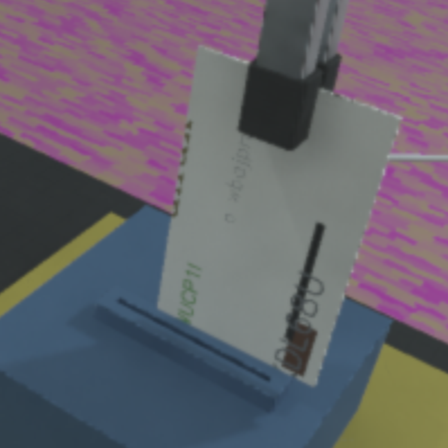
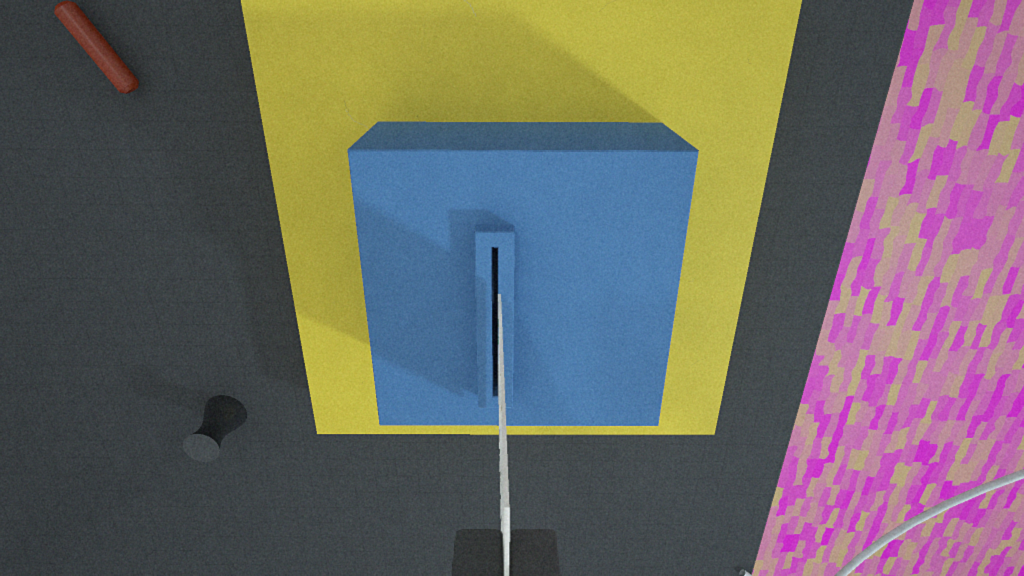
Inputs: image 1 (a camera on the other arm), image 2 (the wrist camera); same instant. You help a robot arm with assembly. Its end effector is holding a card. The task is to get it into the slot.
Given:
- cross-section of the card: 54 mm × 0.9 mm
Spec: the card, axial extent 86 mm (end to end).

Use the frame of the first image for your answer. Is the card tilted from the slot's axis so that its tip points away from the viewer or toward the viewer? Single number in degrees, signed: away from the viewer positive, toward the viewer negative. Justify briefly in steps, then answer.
If it were straight, the card would be seen about 48° from end-on
It's seen about 49° from end-on
Its back end leans 49 - 48 = 1° away from the viewer, so its tip points toward the viewer
Answer: -1

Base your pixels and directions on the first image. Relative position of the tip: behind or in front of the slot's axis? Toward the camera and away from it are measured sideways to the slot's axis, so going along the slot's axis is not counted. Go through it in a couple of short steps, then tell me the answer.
The first image: tip at (232, 345), slot at (191, 337)
The second image: tip at (499, 367), slot at (495, 326)
Let g be the gap along the axis, d the offset away from the first image's camera, and s the offset to the right in the first image
s ≈ 12.9 mm
In the first image it looks 0.1 mm out along the axis: 0.74 g + 0.67 d - 0.02 s = 0.1
In the second image it looks 2.0 mm across the axis (right is positive): 0.91 d + 0.41 s = 2.0
Solving: g = 3.8 mm, d = -3.6 mm
Answer: In front

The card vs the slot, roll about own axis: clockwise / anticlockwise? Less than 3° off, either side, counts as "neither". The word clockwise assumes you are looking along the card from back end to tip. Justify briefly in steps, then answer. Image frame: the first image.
Across its tip, its midline runs from (161, 309) to (309, 384)
Matched to the slot, that would run from (161, 309) to (309, 384)
So it's rolled about 0°
Answer: neither
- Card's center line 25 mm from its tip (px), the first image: (248, 280)
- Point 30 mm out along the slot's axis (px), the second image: (493, 380)
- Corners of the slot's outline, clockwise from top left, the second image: (491, 248), (497, 248), (498, 395), (492, 395)
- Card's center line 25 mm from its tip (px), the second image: (501, 415)
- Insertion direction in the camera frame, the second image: [0.00, -0.44, 0.90]
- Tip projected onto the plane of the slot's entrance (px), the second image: (499, 361)
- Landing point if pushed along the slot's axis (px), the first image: (230, 354)

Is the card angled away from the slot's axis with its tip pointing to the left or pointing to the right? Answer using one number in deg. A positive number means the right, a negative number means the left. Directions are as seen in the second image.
-1

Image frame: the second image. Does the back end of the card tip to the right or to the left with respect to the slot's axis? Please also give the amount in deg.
1° right
